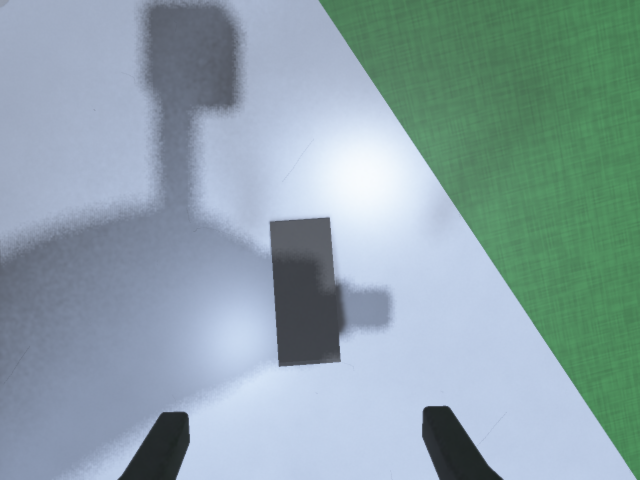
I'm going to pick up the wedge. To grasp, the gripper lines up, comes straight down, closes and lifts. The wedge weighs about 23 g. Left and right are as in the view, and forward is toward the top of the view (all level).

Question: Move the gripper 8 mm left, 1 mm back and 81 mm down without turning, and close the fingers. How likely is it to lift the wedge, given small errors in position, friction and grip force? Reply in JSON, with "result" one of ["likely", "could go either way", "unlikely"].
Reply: {"result": "could go either way"}

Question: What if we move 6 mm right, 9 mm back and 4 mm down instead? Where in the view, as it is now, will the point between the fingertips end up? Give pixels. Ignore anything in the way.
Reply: (324, 444)
